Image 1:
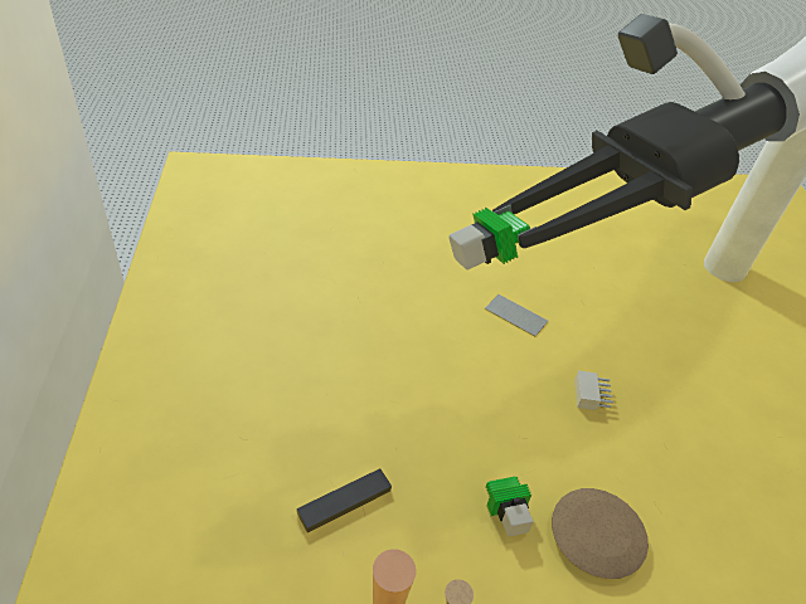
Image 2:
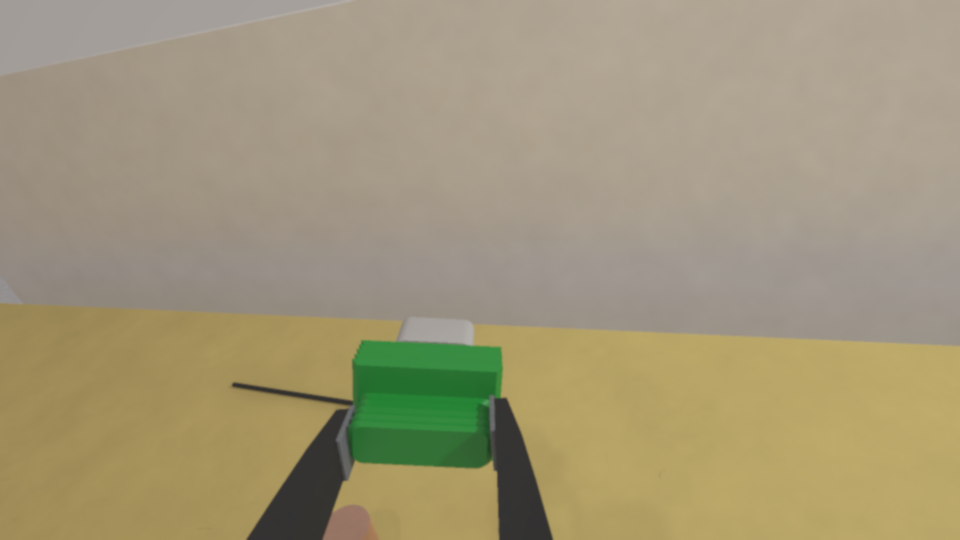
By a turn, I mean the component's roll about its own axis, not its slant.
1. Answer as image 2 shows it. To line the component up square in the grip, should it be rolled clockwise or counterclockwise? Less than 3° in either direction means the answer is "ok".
counterclockwise
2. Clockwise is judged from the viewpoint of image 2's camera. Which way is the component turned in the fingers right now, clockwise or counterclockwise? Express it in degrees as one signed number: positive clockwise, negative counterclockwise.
7.8
